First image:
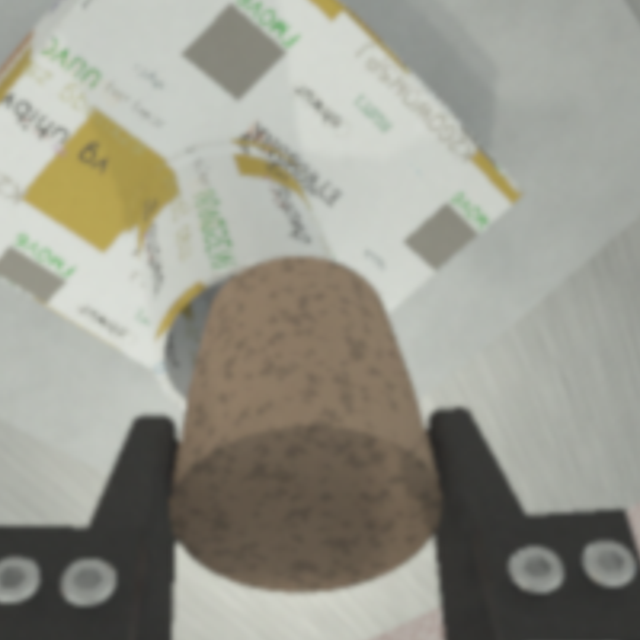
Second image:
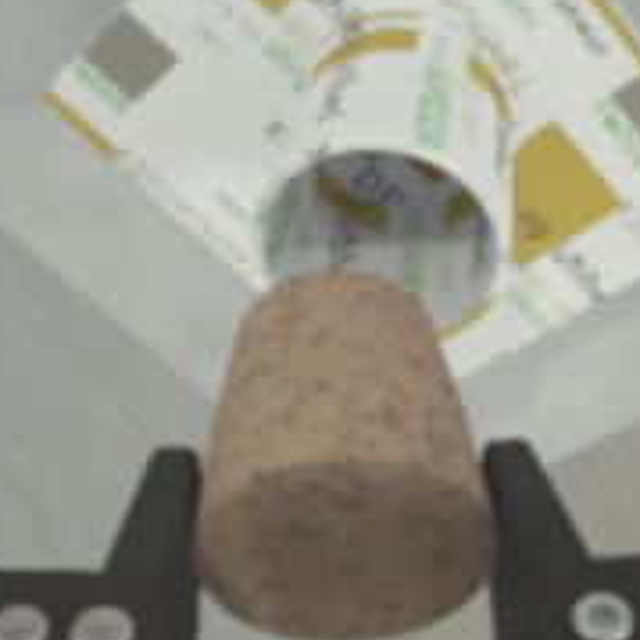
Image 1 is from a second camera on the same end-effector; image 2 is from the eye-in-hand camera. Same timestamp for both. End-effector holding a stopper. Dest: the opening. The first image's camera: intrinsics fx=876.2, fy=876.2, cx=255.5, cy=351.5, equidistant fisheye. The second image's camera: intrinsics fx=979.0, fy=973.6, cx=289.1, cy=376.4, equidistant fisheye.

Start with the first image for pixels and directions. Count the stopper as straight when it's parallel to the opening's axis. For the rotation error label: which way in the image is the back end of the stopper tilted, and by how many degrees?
Left, 10.6°

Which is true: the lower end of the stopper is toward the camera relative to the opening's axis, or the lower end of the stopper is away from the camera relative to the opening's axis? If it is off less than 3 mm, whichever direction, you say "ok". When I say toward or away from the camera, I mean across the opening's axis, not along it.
Toward
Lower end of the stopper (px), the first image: [297, 329]
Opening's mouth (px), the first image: [259, 349]
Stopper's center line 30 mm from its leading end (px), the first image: [304, 471]
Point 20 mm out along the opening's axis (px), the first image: [281, 427]
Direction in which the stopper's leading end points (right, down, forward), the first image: [0.00, -0.66, 0.75]
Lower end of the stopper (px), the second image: [335, 350]
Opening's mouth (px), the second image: [379, 251]
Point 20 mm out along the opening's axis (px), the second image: [360, 341]
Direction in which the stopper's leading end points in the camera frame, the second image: [0.00, -0.66, 0.75]
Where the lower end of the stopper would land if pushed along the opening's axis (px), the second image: [345, 309]
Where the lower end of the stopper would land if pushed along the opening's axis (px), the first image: [285, 294]
